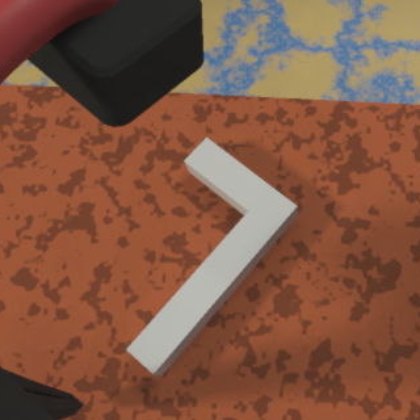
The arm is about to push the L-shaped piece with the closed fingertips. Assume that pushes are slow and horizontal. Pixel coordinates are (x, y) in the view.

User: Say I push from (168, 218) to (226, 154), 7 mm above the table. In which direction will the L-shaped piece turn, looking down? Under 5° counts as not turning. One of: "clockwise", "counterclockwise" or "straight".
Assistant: clockwise
